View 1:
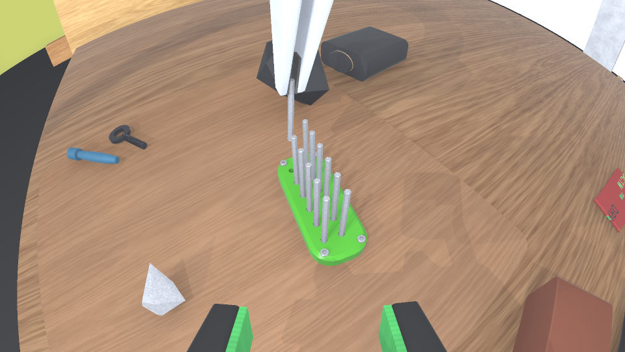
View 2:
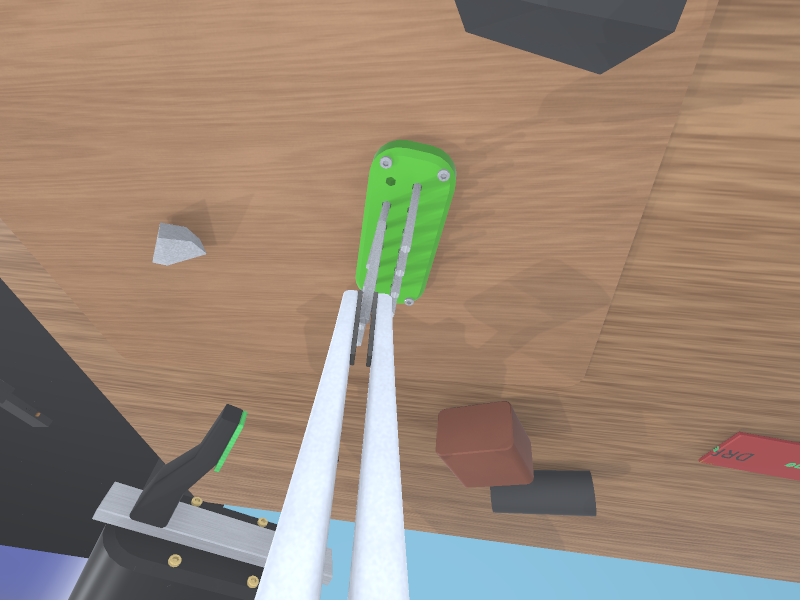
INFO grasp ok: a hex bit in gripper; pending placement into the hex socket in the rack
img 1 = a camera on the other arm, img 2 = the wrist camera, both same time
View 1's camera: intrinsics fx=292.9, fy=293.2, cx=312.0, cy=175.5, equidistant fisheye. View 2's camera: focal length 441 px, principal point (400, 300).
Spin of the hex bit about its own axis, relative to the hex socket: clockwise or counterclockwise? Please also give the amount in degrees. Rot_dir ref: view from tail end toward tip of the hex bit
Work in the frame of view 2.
Unclear from this view: somewhere between 21° clockwise and 11° counterclockwise. I'd look again from closer, or from another side.
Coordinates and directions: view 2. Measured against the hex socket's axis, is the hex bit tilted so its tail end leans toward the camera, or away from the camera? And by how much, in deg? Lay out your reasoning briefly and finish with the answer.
If it were straight, the hex bit would be seen about 37° from end-on
It's seen about 41° from end-on
Its tail end leans 41 - 37 = 4° away from the camera, so its tip points toward the camera
Answer: Away, 4°
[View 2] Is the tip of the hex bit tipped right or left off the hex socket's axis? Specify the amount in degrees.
Left, 3°
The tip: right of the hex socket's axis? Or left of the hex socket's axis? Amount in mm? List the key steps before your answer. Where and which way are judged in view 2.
Tip at (382, 223), hex socket at (390, 181)
Gap along the axis ≈ 24.8 mm
Pushed straight in, it lands at (392, 182)
Its miss has a component of 2.2 px right
Scale that way ≈ 2.81 px/mm
Offset = 2.2 / 2.81 = 0.8 mm
Answer: Right, 0.8 mm
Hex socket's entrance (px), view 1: (291, 170)
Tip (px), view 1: (290, 139)
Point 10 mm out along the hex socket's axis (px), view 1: (290, 158)
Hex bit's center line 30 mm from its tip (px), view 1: (291, 95)
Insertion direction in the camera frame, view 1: [0.00, 0.66, 0.75]
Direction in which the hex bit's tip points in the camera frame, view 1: [-0.06, 0.62, 0.78]
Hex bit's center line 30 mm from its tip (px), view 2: (368, 295)
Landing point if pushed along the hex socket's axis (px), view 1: (292, 170)
